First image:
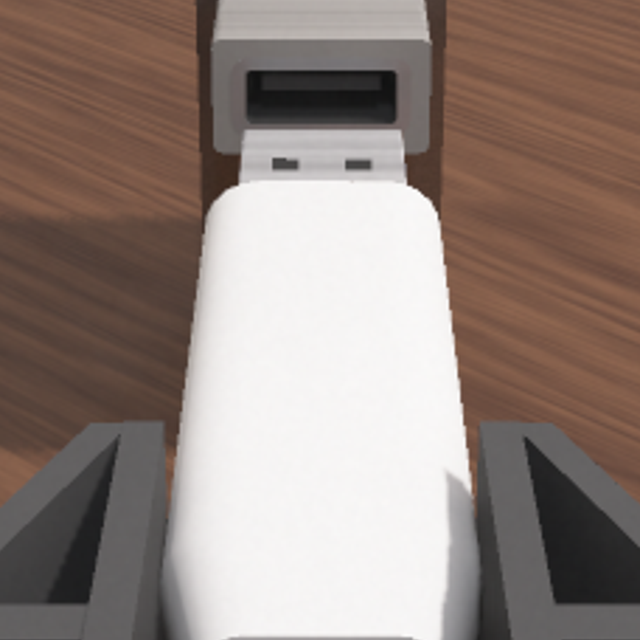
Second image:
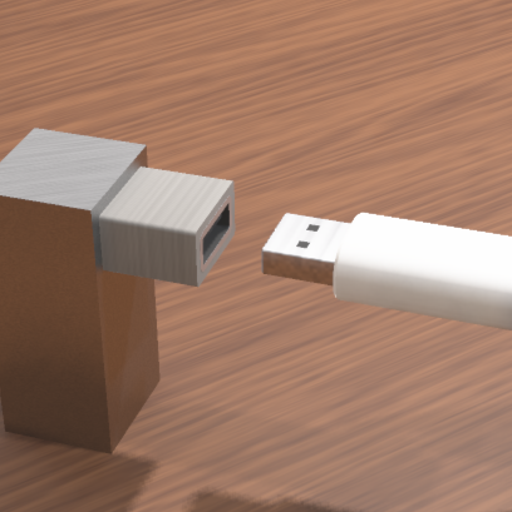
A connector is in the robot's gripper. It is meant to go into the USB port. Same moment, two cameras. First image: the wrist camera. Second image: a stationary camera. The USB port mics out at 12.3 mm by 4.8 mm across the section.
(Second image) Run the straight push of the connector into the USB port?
Yes. It's lined up and straight, so slide it straight in.
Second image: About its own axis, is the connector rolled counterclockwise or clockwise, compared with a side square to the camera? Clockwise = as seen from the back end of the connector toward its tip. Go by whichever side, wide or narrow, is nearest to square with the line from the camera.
Counterclockwise
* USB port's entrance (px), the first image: (321, 97)
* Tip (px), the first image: (322, 154)
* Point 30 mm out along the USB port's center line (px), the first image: (321, 307)
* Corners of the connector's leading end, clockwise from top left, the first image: (242, 127), (402, 127), (401, 180), (243, 180)
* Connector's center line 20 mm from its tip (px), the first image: (322, 304)
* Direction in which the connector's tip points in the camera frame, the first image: [0.00, -0.35, 0.93]
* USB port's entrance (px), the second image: (216, 233)
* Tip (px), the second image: (273, 242)
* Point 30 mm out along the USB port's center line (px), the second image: (399, 264)
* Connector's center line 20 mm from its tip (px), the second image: (397, 263)
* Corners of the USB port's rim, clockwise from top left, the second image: (228, 201), (229, 227), (203, 265), (202, 239)
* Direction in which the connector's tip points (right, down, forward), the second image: [-0.94, -0.19, 0.27]
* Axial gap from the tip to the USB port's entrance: 9.5 mm
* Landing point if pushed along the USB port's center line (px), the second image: (216, 233)
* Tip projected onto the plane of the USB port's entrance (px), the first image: (322, 97)
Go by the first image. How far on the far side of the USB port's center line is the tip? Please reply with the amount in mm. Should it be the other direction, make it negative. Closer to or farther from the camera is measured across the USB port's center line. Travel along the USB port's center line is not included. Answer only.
0.0
